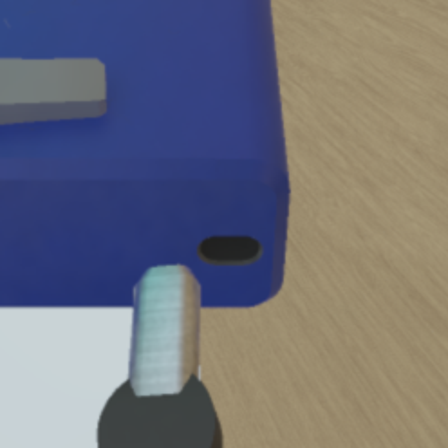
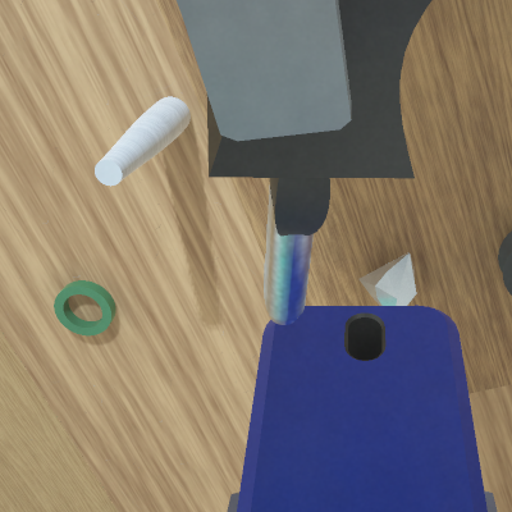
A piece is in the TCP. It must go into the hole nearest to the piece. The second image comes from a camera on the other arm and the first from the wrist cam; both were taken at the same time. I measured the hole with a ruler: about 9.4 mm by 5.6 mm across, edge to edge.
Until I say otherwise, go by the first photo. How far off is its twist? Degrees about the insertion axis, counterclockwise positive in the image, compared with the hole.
+10
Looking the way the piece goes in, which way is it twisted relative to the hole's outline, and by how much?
Counterclockwise, 10°
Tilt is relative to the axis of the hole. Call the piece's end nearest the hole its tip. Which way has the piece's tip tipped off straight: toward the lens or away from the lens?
Toward the lens, by 8°.
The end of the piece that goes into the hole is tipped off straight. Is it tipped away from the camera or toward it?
toward
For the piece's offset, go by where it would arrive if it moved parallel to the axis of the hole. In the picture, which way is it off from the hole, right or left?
left
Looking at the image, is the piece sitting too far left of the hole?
Yes
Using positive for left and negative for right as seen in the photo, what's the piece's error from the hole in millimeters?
+9 mm
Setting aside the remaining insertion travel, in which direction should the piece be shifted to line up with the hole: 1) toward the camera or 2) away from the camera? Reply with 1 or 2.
2
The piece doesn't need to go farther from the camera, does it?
Yes, it does.
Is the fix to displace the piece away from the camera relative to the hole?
Yes
